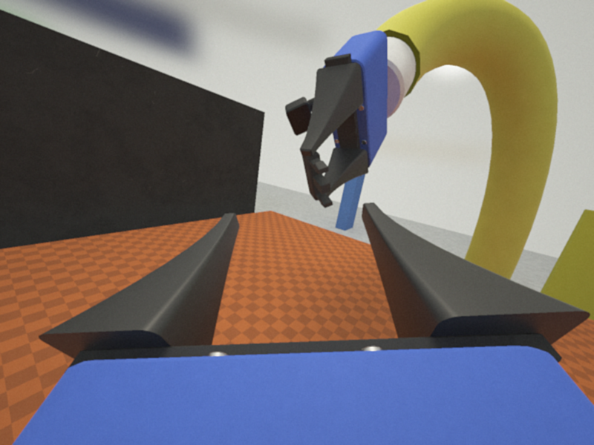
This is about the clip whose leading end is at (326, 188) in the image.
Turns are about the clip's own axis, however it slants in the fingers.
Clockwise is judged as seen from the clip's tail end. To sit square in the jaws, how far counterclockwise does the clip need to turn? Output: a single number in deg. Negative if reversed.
-8.5

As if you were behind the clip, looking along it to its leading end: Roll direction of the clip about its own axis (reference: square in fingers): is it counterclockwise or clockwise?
counterclockwise

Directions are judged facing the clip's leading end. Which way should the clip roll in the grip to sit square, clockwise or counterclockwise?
counterclockwise
